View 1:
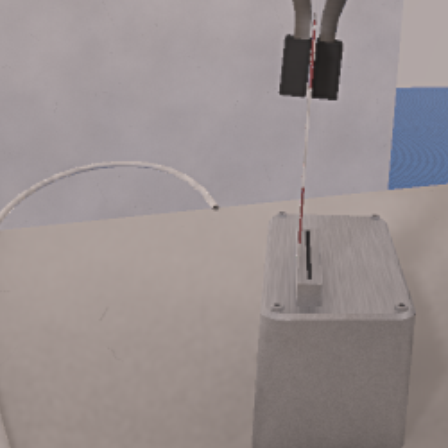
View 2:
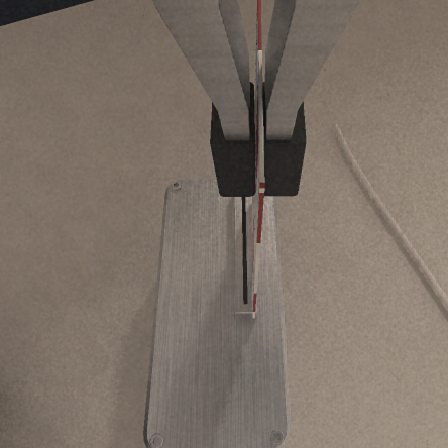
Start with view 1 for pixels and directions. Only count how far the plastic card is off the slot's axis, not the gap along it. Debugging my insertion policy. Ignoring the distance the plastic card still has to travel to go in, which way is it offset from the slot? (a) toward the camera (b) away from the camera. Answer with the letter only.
b

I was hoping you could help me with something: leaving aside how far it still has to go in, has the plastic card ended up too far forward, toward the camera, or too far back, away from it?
back

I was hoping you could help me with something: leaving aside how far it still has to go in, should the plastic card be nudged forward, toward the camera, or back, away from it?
forward

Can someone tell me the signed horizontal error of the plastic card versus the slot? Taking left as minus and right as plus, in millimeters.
-3.8 mm

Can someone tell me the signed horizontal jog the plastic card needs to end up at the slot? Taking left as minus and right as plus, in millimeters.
+3.8 mm

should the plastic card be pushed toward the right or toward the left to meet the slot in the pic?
toward the right
